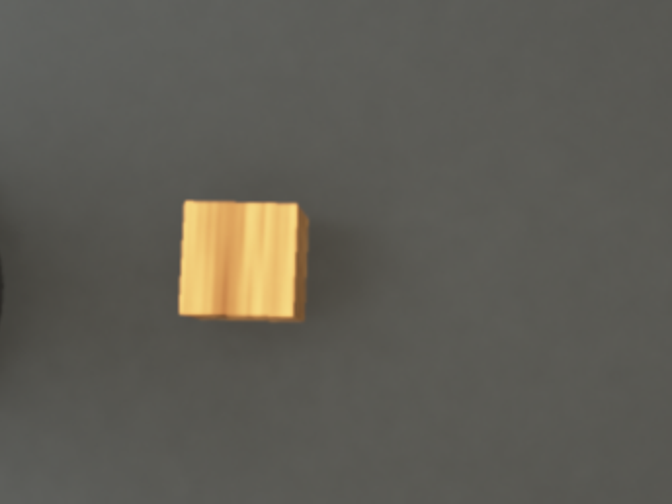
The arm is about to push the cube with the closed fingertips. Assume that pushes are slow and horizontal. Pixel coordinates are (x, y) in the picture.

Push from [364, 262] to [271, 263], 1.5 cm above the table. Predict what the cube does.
It slides along with almost no turn.
